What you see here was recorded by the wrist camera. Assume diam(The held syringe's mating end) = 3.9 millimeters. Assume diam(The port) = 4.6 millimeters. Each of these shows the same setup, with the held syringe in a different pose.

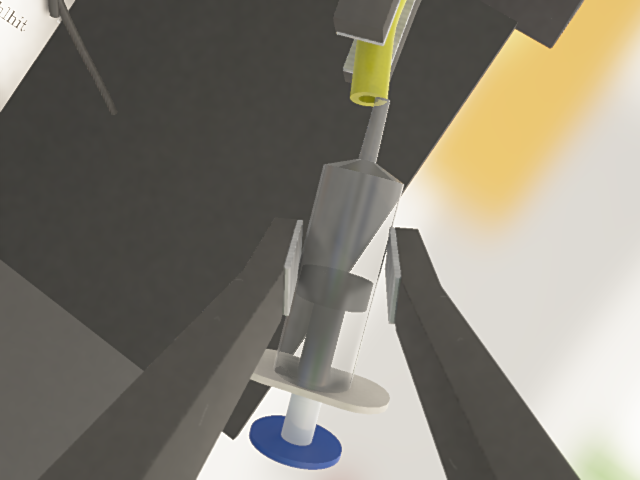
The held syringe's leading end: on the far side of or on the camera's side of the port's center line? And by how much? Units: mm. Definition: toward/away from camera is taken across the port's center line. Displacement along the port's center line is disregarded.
camera's side, 6 mm
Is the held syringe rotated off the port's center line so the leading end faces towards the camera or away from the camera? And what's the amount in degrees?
towards, 12°
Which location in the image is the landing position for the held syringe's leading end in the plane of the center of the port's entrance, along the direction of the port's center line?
(383, 91)

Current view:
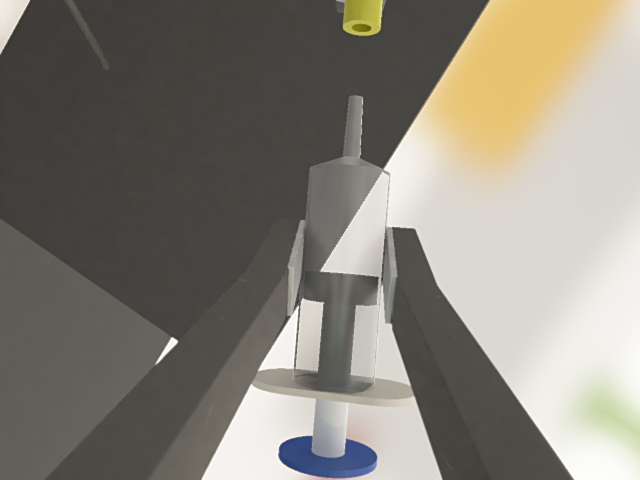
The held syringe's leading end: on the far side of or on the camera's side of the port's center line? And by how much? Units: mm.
0 mm
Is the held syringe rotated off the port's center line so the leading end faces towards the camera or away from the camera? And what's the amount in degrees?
0°
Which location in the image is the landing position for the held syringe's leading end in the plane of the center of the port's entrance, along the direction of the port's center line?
(361, 28)
